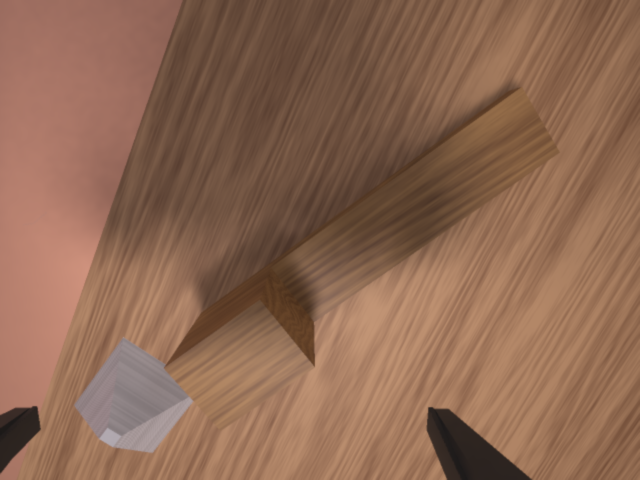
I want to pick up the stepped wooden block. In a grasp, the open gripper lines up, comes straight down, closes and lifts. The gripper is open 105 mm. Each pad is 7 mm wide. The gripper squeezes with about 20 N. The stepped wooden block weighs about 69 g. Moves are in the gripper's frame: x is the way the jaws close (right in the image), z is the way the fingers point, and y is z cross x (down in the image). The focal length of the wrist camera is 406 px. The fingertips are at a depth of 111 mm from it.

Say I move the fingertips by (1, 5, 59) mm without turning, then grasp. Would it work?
Yes.
